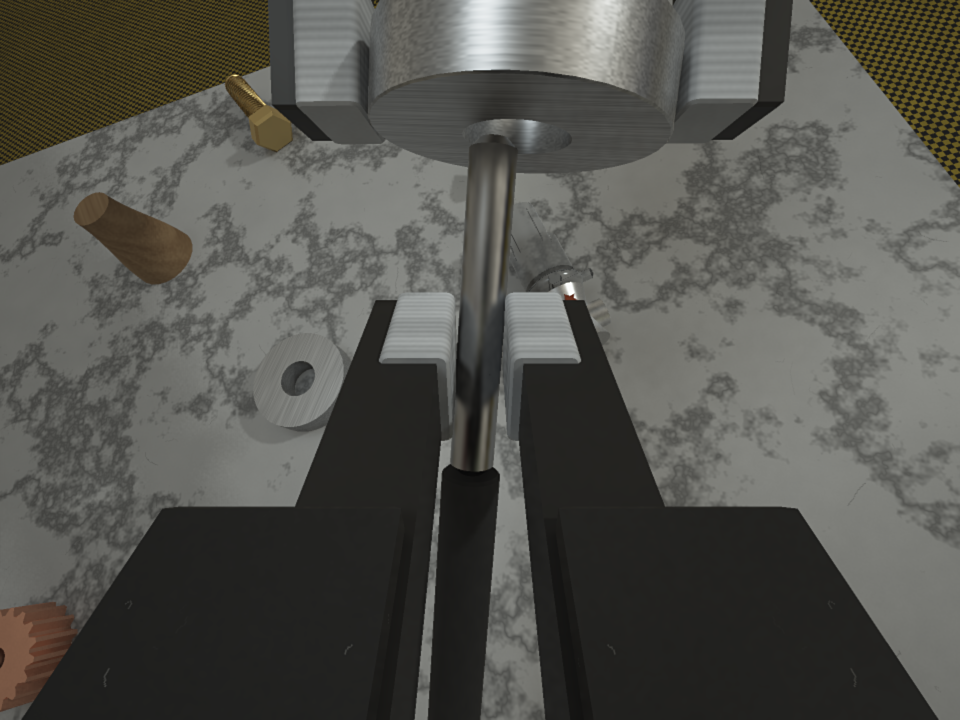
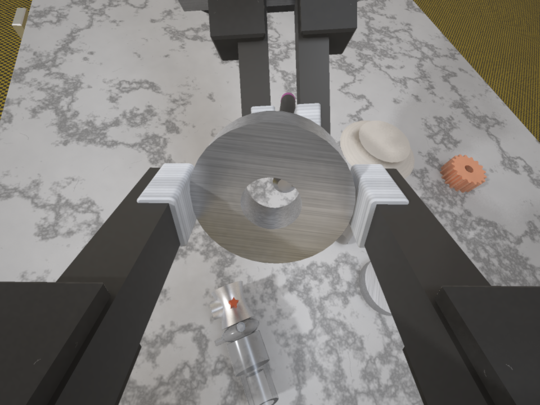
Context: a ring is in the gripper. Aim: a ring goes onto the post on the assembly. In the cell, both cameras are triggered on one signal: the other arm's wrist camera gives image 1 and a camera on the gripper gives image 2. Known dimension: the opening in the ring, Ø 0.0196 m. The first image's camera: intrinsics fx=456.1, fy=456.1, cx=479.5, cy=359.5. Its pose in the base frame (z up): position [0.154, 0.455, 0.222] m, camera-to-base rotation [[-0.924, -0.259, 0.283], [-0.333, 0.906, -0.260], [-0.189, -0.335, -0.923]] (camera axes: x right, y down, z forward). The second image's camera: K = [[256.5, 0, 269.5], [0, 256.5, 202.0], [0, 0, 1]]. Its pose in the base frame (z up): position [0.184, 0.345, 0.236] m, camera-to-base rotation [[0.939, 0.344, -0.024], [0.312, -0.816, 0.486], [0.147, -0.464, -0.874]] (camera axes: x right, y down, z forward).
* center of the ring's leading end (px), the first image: [516, 138]
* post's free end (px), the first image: [494, 138]
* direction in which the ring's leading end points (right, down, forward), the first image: [-0.07, 0.98, 0.17]
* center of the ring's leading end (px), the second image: [273, 185]
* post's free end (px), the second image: [284, 184]
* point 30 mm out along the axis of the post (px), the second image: [282, 239]
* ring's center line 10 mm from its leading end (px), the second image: [271, 199]
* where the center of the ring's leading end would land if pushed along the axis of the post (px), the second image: [273, 184]
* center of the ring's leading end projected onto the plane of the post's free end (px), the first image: [516, 140]

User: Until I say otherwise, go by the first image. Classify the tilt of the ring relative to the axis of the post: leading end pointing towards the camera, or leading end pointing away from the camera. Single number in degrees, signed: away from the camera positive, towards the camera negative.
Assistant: 0

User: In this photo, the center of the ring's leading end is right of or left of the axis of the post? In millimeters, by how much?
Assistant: 4.1 mm right

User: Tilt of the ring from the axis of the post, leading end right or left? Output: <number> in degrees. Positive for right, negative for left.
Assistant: 0
